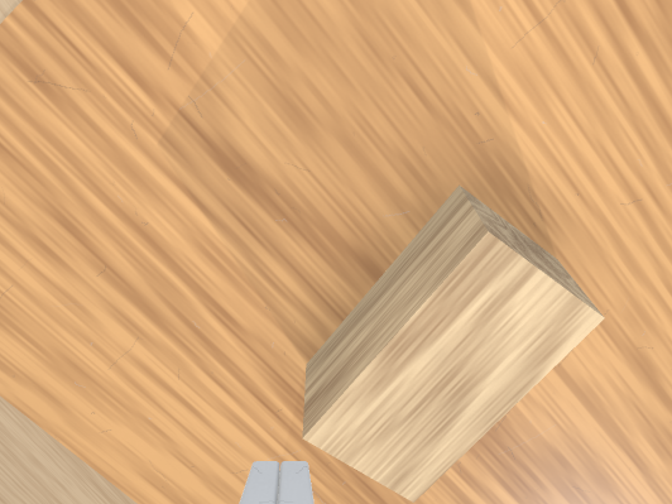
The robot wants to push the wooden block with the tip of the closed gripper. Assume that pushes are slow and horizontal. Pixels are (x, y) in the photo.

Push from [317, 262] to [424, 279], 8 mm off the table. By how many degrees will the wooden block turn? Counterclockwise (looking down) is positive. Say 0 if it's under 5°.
-25
